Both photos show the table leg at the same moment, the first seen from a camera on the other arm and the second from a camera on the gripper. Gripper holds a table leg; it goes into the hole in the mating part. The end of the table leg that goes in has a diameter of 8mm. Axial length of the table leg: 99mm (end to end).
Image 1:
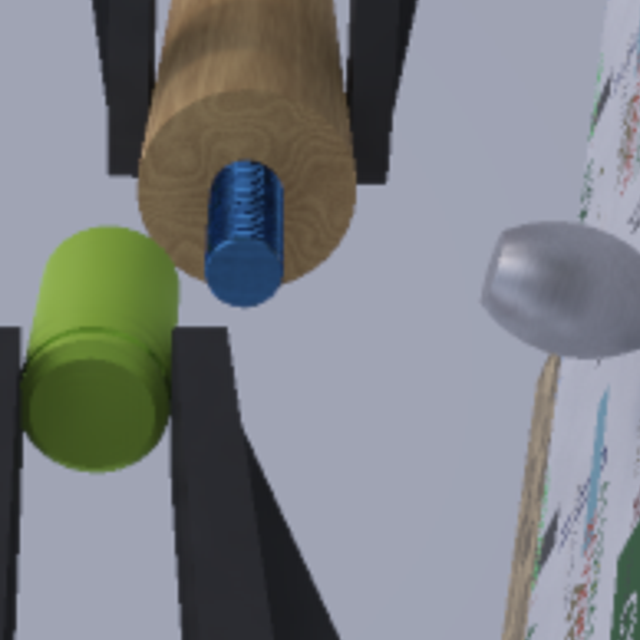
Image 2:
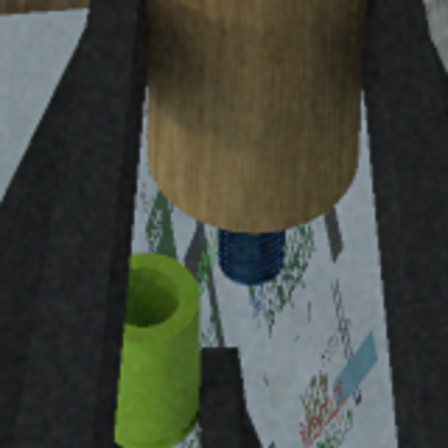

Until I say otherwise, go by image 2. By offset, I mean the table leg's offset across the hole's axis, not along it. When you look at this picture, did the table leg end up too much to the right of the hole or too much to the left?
right
